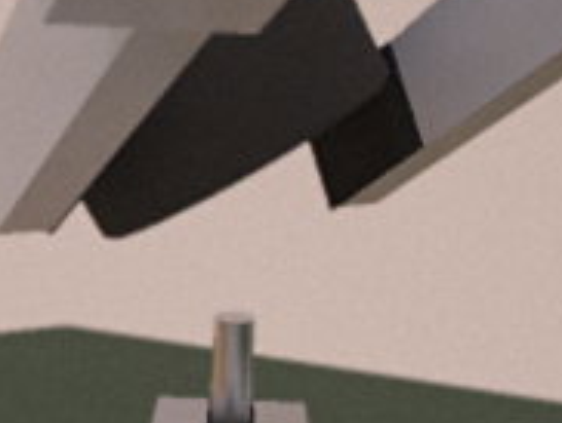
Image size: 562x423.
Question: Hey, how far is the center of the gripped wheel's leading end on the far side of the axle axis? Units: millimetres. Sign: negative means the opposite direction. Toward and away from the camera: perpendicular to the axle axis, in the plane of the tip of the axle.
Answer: +10.4

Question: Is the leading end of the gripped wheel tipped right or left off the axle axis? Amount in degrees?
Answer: Right, 31.3 degrees

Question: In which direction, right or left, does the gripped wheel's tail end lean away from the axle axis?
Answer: Left

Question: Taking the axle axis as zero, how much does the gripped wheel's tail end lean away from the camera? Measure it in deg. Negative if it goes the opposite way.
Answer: +0.3
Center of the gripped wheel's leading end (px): (243, 159)
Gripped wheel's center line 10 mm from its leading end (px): (207, 91)
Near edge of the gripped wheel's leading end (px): (242, 181)
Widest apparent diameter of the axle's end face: 41 px
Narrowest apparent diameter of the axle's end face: 12 px
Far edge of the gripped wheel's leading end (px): (244, 143)
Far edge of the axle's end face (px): (235, 311)
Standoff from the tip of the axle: 19.3 mm
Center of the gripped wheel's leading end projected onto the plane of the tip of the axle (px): (237, 296)
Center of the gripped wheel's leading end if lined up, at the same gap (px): (241, 169)
